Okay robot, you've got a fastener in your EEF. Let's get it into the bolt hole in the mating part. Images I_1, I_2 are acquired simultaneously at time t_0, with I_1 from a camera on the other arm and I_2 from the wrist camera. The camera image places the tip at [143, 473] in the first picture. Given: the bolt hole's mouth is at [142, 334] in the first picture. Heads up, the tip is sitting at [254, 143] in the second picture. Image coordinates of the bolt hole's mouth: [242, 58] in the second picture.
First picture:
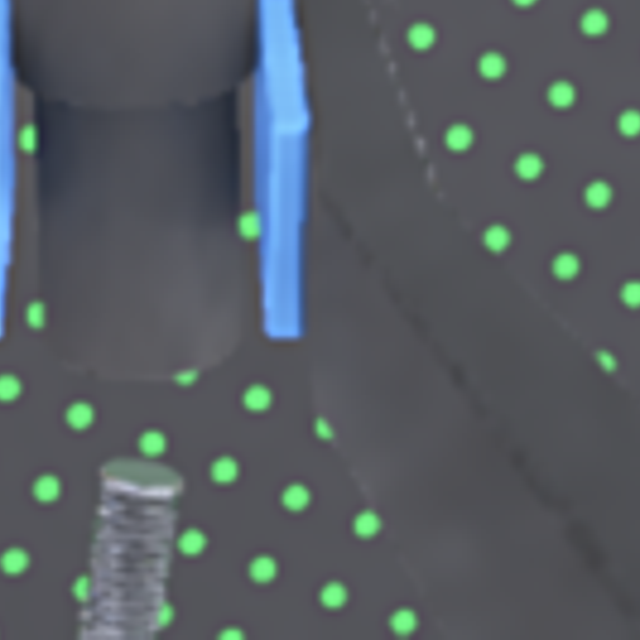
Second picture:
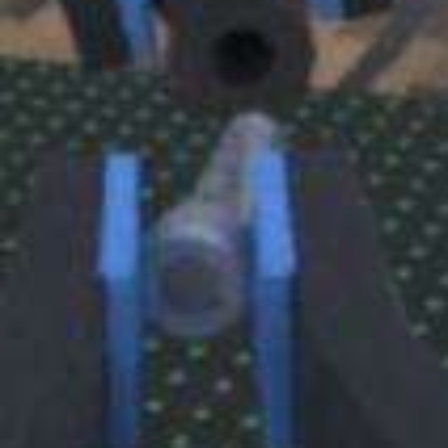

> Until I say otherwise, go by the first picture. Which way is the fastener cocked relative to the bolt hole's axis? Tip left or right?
Right
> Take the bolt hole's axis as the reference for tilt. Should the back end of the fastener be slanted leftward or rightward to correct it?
It should be slanted rightward.
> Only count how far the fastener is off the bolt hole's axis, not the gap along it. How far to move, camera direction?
3.1 mm toward the camera.
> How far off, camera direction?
3.1 mm too far from the camera.
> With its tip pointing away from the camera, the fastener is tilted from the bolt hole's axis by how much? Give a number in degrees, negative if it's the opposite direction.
9
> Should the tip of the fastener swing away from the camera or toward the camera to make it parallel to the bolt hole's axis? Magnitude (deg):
Toward, 9°
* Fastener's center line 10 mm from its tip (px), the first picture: [121, 611]
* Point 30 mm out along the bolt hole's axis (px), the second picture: [263, 204]
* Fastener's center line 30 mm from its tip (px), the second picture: [196, 274]
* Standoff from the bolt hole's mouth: 12.2 mm
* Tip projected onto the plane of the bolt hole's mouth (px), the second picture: [246, 87]
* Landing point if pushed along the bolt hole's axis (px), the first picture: [138, 314]
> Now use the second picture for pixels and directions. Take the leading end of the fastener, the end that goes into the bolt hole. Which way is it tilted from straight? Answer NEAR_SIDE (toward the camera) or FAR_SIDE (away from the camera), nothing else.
FAR_SIDE
